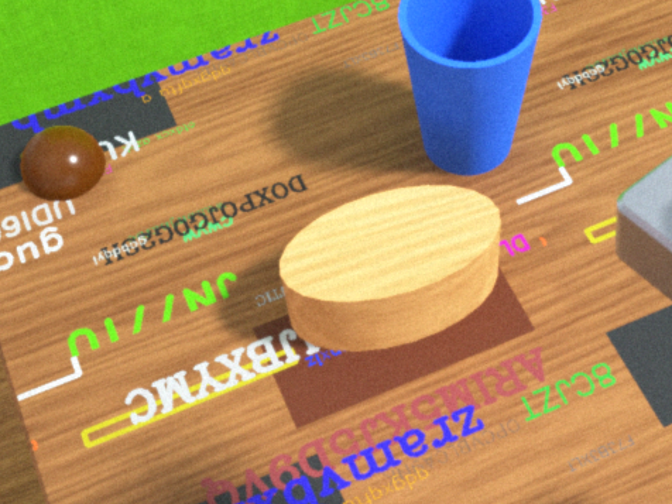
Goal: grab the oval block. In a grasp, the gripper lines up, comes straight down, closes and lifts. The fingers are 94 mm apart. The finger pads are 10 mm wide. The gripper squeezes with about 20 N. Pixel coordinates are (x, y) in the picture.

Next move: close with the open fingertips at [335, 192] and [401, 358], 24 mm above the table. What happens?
It's held firmly, and lifts cleanly.
